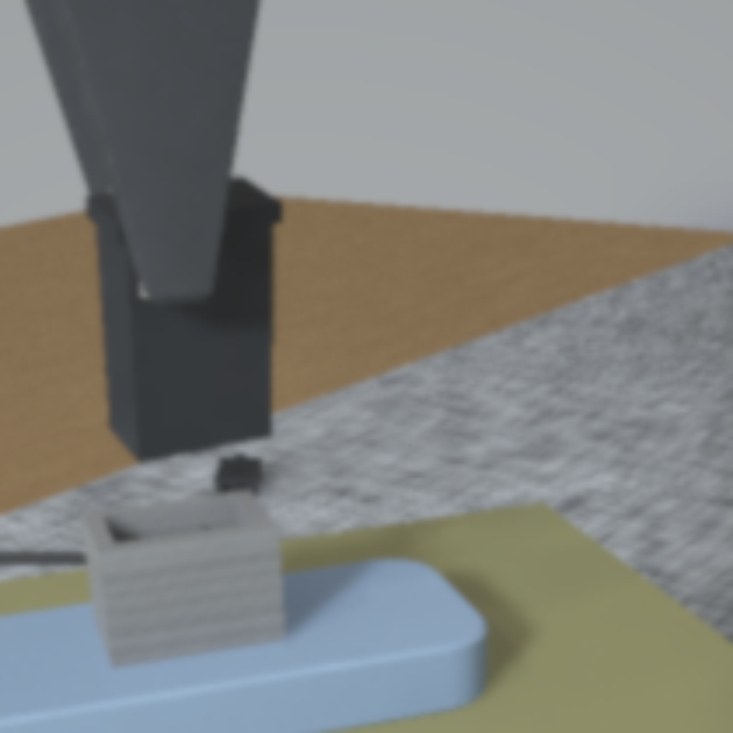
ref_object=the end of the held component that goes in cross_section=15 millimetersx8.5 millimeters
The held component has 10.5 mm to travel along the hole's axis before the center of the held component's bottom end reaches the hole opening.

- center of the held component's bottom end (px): [190, 435]
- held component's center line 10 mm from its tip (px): [187, 344]
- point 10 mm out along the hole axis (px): [169, 432]
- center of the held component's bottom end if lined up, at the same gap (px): [169, 427]
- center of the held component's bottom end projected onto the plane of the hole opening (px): [198, 529]
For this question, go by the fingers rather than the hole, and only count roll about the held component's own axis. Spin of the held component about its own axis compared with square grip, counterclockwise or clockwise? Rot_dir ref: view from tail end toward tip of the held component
counterclockwise
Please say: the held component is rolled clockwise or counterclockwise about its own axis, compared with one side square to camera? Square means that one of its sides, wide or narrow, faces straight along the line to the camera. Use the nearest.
counterclockwise
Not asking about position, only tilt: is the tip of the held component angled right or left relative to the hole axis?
left
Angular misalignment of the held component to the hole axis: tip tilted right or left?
left
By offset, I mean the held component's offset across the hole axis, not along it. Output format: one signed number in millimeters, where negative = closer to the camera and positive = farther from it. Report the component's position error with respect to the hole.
-4
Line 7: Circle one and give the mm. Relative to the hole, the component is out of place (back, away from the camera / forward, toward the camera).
Forward, toward the camera, 4 mm
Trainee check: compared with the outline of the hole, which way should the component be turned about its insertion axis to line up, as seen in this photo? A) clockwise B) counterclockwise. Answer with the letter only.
A
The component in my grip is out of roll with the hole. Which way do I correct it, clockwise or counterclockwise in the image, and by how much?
Clockwise, by 11°.
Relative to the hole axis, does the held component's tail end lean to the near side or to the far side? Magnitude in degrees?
near side, 9°
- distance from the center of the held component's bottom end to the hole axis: 4 mm
